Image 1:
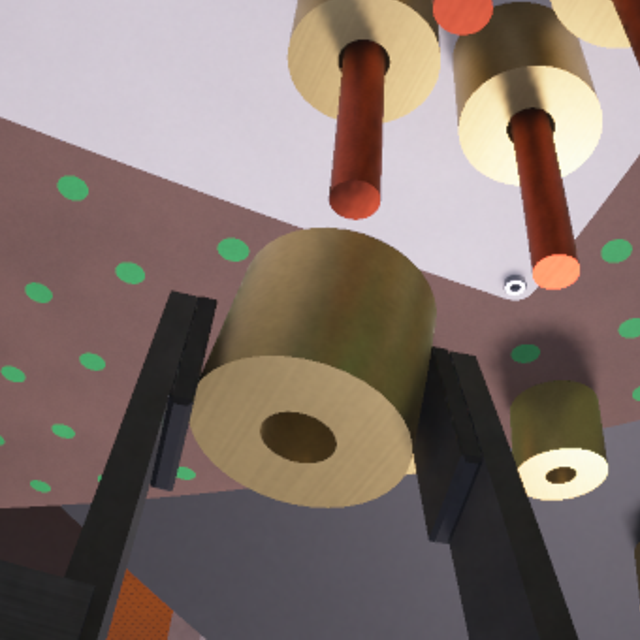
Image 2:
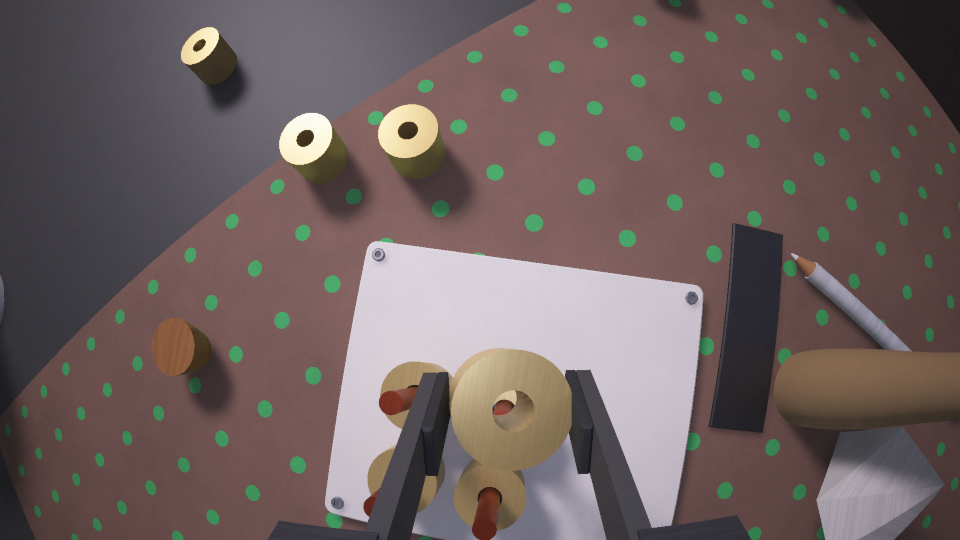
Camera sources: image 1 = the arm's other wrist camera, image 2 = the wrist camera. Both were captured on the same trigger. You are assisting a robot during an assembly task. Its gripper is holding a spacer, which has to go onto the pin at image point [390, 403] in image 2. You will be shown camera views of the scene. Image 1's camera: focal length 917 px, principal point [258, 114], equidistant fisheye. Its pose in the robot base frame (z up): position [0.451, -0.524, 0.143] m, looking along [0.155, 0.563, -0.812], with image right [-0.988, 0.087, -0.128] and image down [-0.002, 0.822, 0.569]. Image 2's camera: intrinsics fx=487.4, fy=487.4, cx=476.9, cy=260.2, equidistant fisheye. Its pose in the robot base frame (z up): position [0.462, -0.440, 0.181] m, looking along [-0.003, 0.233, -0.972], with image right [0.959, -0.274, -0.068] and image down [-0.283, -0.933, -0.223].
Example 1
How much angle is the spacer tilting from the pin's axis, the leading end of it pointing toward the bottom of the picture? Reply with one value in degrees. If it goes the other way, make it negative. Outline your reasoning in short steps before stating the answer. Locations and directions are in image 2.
Leading end at [499, 398]
20 mm back along its center line: [512, 410]
If it were straight, that would be at [496, 404]
The difference has a component of 6.5 px toward the bottom of the picture
At about 5.29 px/mm, that's 6.5 / 5.29 = 1.2 mm
Its rear end leans asin(1.2 / 20) = 3° that way, so its leading end points toward the top of the picture
Answer: -3
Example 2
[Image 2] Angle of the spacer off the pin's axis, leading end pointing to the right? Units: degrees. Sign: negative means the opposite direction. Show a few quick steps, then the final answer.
Leading end at [499, 398]
20 mm back along its center line: [512, 410]
If it were straight, that would be at [496, 404]
The difference has a component of 16.0 px to the right
At about 5.38 px/mm, that's 16.0 / 5.38 = 3.0 mm
Its rear end leans asin(3.0 / 20) = 9° that way, so its leading end points to the left
Answer: -9
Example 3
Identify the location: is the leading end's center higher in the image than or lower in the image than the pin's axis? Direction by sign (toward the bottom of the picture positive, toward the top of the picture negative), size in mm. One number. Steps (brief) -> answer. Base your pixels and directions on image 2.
Leading end at [499, 398], pin at [390, 403]
Gap along the axis ≈ 11.2 mm
Pushed straight on, it lands at [500, 395]
Its miss has a component of 9.3 px toward the top of the picture
Scale that way ≈ 3.92 px/mm
Offset = 9.3 / 3.92 = 2.4 mm
Answer: -2.4
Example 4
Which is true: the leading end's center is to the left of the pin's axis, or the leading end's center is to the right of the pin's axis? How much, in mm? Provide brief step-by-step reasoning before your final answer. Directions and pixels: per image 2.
Leading end at [499, 398], pin at [390, 403]
Gap along the axis ≈ 11.2 mm
Pushed straight on, it lands at [500, 395]
Its miss has a component of 110.3 px to the right
Scale that way ≈ 3.95 px/mm
Offset = 110.3 / 3.95 = 27.9 mm
Answer: 27.9 mm right
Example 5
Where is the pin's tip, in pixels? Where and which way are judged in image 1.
[556, 272]
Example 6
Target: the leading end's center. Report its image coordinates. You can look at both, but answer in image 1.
[338, 305]
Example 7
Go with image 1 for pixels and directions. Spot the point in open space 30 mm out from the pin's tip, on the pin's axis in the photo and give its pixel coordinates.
[583, 465]
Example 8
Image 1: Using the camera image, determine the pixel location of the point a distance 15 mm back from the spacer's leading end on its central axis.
[310, 397]
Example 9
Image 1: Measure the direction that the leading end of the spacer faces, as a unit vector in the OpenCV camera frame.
[0.26, -0.48, 0.84]
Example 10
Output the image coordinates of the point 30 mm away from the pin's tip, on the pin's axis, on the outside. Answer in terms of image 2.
[353, 412]
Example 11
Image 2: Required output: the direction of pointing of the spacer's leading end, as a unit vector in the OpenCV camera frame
[-0.08, 0.16, 0.98]
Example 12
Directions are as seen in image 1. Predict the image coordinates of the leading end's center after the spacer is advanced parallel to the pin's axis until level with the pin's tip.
[344, 240]
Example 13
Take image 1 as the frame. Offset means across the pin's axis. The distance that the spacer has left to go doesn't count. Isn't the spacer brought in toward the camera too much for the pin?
Yes
